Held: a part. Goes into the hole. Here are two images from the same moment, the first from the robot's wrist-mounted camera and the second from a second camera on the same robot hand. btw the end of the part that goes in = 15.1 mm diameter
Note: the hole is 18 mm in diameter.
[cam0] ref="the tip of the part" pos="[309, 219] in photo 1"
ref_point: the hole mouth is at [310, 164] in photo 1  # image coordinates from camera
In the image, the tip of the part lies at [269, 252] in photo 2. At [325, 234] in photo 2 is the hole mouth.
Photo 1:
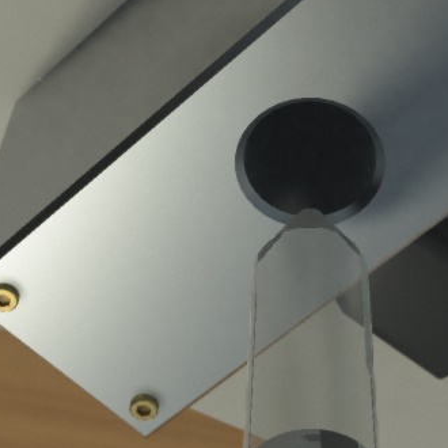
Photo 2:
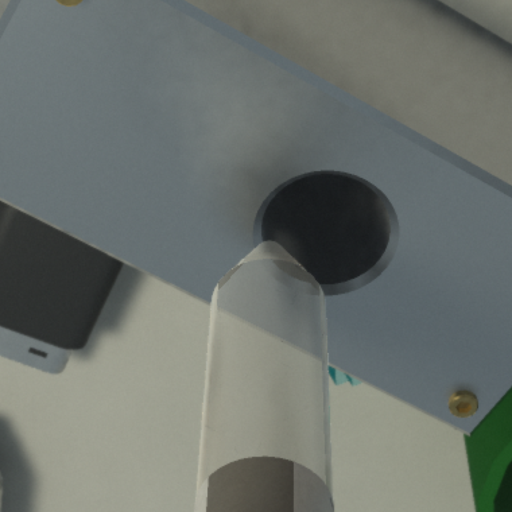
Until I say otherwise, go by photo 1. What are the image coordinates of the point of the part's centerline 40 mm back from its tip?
[310, 407]
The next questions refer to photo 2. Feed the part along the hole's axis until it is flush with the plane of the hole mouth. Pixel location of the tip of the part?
[269, 248]
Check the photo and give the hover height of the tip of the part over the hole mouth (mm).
1.0 mm
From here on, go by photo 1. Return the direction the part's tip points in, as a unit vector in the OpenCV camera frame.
[0.00, -0.57, 0.82]
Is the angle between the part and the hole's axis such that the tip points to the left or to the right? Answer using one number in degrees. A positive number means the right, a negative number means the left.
0.0
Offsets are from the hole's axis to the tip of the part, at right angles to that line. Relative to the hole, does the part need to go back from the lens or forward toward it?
Forward toward the lens, 8.1 mm.
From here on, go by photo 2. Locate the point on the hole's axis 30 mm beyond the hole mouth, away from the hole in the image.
[331, 364]
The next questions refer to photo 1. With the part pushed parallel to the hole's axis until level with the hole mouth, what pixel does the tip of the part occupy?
[309, 215]
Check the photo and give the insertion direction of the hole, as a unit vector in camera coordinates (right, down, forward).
[0.00, -0.57, 0.82]
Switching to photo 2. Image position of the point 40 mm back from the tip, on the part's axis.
[265, 435]
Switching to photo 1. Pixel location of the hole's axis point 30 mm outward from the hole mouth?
[310, 293]
